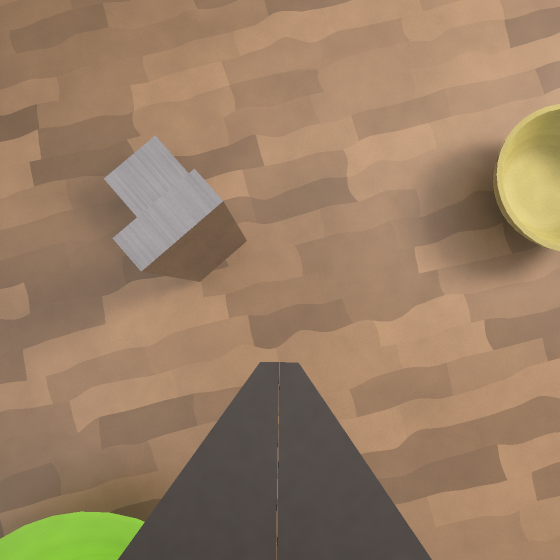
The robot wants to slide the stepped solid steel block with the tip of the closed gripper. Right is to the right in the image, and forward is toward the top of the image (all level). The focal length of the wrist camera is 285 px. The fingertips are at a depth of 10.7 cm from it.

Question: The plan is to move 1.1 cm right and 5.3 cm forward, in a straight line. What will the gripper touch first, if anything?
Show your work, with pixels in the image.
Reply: Path of the gripper's tip: (279, 373) to (308, 234)
Height above the table: 6.8 cm to 6.8 cm
Nothing is in the way.
Answer: Nothing
